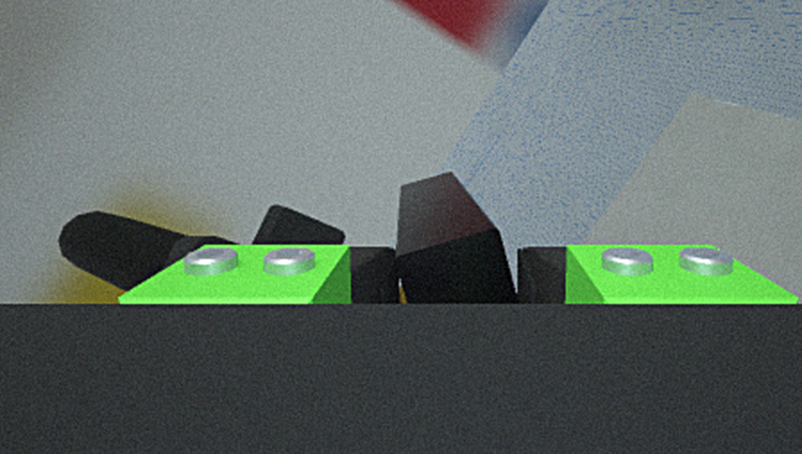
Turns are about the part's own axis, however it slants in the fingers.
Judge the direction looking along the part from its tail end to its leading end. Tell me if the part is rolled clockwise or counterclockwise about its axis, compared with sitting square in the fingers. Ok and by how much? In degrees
counterclockwise, 15.4 degrees
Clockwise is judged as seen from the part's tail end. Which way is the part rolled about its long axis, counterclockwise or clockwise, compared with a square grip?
counterclockwise
